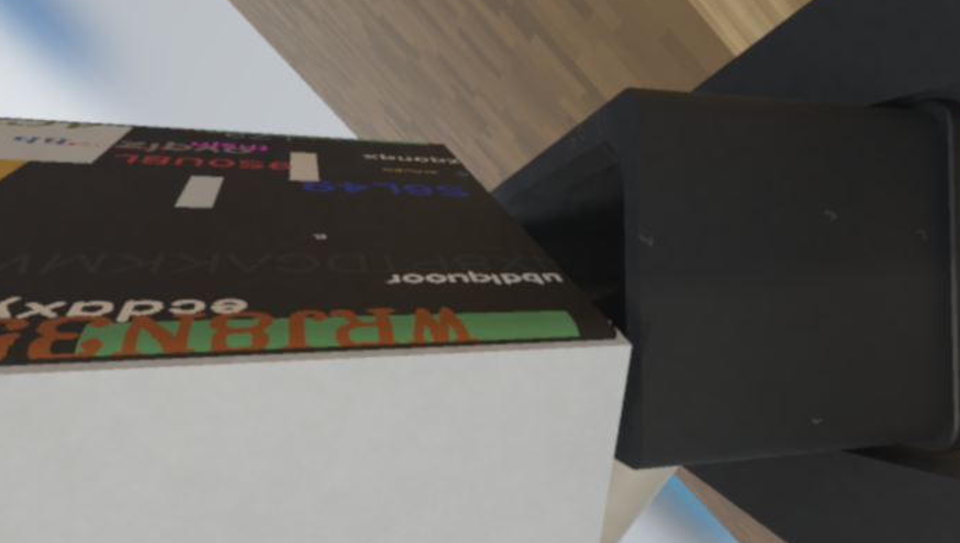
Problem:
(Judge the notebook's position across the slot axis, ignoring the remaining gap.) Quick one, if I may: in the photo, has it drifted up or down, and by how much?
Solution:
Up, 0.8 mm

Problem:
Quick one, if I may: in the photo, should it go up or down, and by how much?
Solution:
Down, 0.8 mm

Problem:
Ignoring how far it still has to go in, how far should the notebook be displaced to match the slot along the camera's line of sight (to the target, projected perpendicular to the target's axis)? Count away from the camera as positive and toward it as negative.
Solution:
+11.1 mm

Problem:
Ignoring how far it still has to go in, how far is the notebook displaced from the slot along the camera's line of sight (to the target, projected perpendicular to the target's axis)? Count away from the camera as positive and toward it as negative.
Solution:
-11.1 mm

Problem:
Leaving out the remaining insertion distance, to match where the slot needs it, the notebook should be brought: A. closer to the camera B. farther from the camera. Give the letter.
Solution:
B

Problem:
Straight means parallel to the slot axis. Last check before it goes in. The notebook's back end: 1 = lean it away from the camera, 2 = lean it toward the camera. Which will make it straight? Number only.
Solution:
1
